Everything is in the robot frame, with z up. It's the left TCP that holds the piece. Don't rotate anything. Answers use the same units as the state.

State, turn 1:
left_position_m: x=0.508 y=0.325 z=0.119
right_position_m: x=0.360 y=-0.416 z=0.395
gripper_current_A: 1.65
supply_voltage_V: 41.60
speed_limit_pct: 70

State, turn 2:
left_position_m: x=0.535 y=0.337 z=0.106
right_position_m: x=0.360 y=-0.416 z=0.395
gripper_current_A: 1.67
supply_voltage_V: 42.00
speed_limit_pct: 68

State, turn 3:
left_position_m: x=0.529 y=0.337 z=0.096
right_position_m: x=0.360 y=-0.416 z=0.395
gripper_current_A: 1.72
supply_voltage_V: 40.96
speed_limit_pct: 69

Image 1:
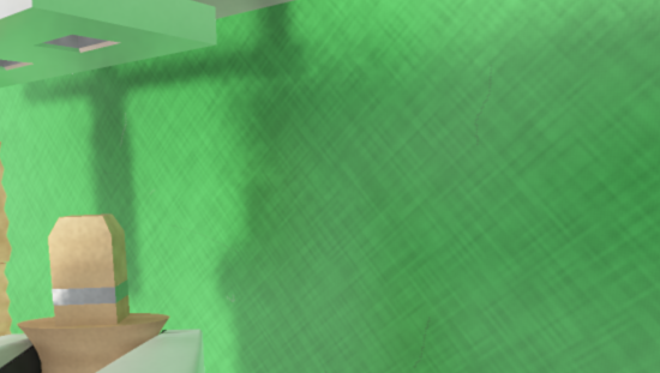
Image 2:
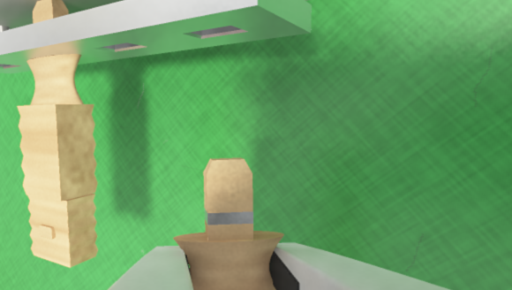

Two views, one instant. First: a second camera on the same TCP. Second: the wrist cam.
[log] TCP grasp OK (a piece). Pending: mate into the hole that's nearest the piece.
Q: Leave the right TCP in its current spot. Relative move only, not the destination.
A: x=0.000 y=0.000 z=0.000
